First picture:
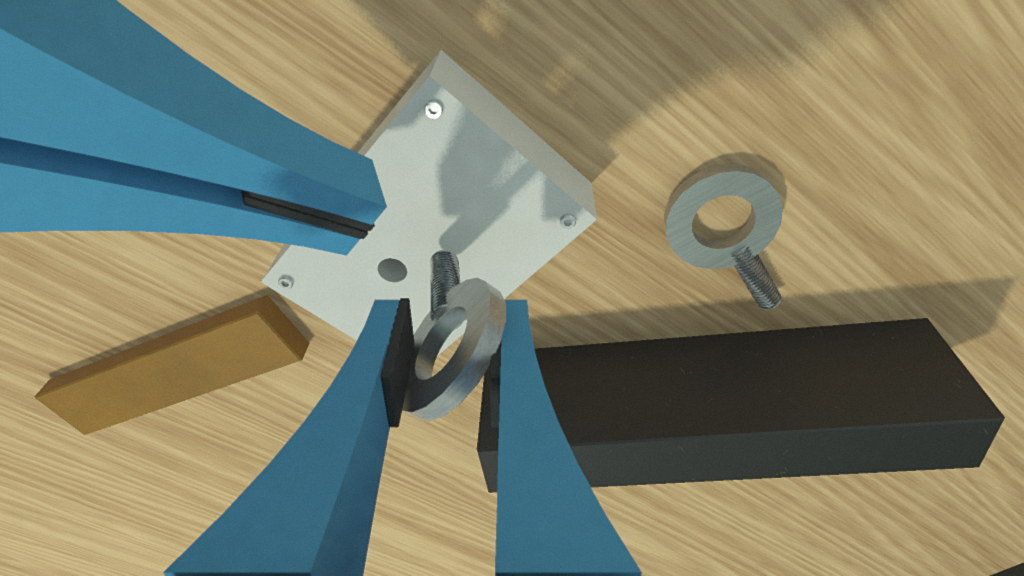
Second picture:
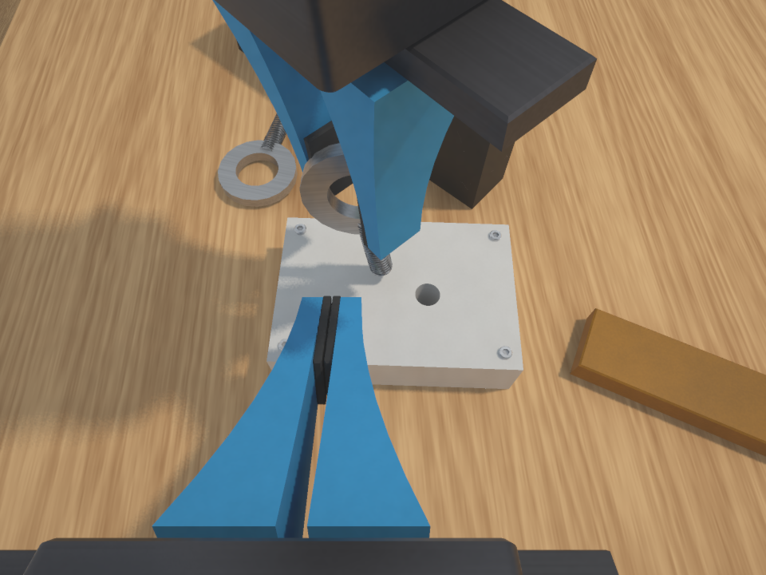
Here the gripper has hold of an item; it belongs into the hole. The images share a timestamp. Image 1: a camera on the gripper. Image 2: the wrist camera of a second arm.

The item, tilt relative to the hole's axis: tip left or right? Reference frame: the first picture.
left
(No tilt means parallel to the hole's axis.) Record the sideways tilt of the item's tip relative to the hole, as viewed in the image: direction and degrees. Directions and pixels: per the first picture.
Left, 7°
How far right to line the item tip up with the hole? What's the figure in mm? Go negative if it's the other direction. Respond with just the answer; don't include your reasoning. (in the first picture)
-13.3
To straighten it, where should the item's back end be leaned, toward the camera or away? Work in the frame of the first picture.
It should be leaned away from the camera.
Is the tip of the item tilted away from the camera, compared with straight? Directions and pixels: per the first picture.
Yes
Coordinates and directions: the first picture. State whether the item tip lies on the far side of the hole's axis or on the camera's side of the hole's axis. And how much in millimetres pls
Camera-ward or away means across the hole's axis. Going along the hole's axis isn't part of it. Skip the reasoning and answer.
camera's side, 11.8 mm
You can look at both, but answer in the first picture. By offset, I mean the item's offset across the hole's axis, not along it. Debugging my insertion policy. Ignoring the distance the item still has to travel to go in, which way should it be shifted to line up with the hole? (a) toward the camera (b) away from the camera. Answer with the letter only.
b
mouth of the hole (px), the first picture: (392, 270)
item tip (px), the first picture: (444, 261)
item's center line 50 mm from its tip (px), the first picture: (451, 382)
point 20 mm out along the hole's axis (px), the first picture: (377, 314)
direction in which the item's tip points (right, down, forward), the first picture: [-0.12, -0.54, 0.84]
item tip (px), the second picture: (381, 267)
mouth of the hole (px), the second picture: (427, 294)
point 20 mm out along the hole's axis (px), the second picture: (433, 265)
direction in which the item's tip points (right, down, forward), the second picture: [0.15, 0.52, 0.84]
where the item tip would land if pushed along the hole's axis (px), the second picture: (381, 274)
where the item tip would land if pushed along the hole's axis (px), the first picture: (446, 250)
